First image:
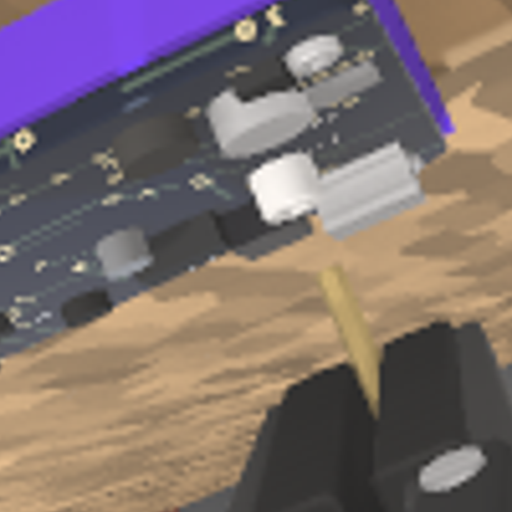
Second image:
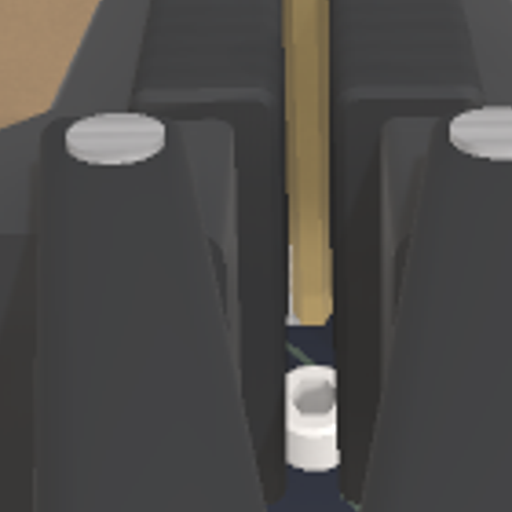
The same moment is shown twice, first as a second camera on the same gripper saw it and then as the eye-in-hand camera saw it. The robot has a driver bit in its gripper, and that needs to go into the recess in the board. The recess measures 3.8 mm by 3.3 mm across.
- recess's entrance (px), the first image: [296, 209]
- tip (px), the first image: [327, 269]
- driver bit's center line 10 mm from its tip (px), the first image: [366, 362]
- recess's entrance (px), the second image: [314, 397]
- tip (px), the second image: [312, 312]
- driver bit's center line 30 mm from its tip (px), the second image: [304, 18]
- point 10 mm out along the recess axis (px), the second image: [313, 311]
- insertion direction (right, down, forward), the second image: [0.02, 0.77, 0.63]
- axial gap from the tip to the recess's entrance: 6.2 mm
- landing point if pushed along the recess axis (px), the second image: [313, 364]
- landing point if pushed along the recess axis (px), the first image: [304, 213]
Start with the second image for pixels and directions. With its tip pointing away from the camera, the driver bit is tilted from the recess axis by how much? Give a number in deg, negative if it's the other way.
1
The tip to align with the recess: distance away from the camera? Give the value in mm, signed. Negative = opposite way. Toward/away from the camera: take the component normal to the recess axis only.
-3.0
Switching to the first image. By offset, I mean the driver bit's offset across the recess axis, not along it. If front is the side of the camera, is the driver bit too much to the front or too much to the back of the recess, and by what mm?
Too much to the back, 3.0 mm.
